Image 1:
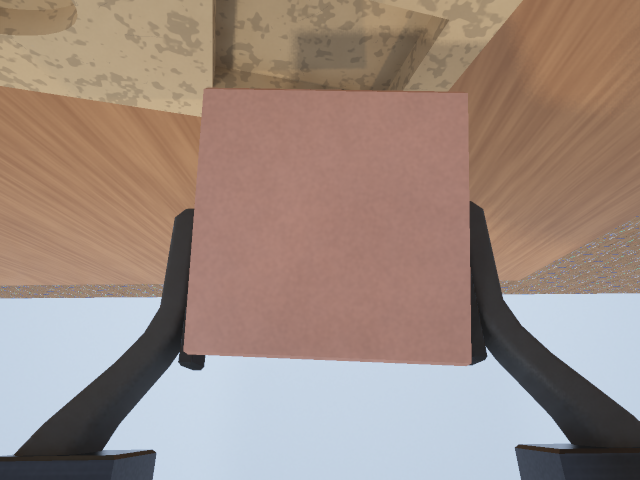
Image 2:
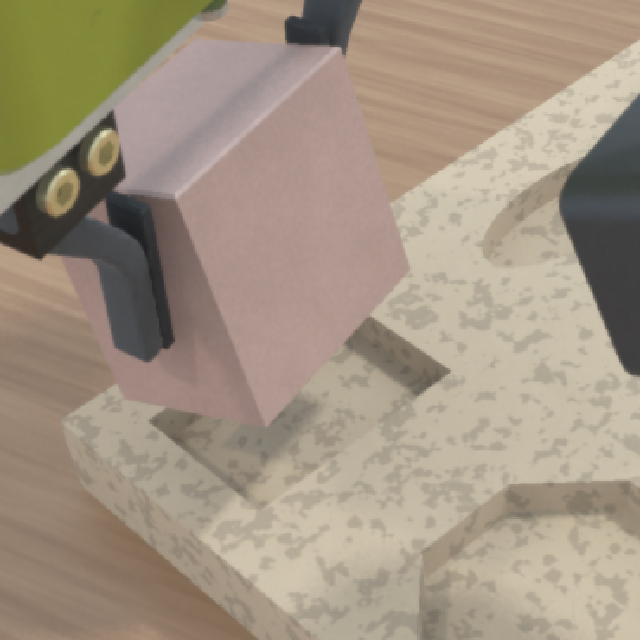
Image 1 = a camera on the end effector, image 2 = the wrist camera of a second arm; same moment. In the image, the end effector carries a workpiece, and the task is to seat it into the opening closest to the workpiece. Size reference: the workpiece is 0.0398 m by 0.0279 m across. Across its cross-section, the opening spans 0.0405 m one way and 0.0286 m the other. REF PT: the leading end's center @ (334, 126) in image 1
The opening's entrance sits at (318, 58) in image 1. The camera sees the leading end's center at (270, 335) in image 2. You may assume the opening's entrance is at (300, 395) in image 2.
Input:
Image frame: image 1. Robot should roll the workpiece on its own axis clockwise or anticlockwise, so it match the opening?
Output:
clockwise
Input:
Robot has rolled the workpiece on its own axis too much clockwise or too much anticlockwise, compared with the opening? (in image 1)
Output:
anticlockwise
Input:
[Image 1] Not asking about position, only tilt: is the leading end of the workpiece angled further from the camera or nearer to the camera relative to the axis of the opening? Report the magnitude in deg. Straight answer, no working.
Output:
12° nearer
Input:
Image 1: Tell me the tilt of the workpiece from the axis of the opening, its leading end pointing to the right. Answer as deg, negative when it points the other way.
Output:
2
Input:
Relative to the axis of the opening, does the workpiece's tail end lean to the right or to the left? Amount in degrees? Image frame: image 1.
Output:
2° left
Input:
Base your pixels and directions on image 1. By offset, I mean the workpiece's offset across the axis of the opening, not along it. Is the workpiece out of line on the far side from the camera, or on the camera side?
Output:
On the far side from the camera, 0.9 mm.
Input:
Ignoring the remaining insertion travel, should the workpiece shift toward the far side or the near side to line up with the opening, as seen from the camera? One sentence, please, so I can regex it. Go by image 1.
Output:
It should shift toward the near side.
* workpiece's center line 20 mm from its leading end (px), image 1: (330, 232)
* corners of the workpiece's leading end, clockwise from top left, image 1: (208, 87), (463, 91), (422, 153), (246, 149)
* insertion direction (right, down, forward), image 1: [0.00, -0.94, 0.33]
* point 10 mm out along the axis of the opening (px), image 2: (291, 350)
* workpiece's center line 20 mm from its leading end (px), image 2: (229, 228)
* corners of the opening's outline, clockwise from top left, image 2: (147, 420), (336, 293), (452, 371), (259, 510)
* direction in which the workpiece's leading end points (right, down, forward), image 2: [0.25, 0.77, 0.59]
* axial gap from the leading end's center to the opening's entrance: 15.4 mm
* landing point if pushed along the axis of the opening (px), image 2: (285, 405)
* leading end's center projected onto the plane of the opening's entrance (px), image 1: (333, 61)
